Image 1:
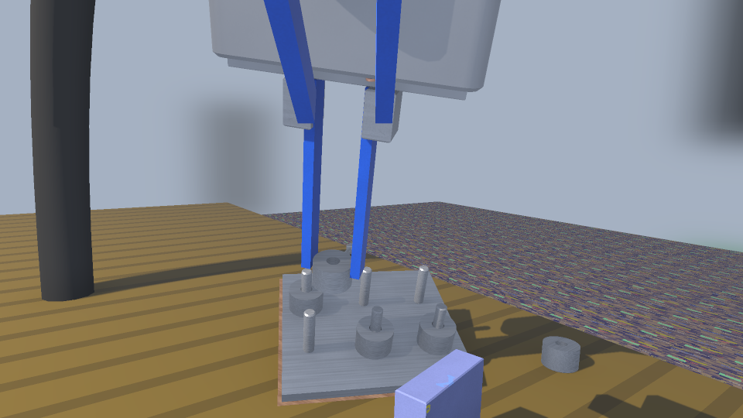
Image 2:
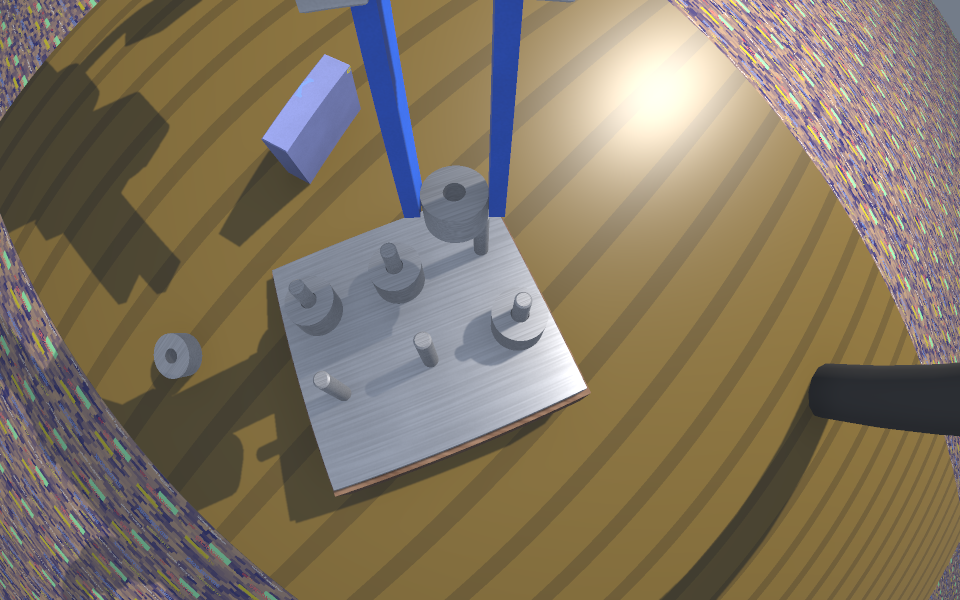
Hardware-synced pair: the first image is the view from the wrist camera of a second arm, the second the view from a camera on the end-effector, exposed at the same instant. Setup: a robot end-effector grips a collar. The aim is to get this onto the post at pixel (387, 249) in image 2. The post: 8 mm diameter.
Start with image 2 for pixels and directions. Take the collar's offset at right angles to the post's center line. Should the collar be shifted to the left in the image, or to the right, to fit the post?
It should be shifted to the left.

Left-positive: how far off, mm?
-33.3 mm
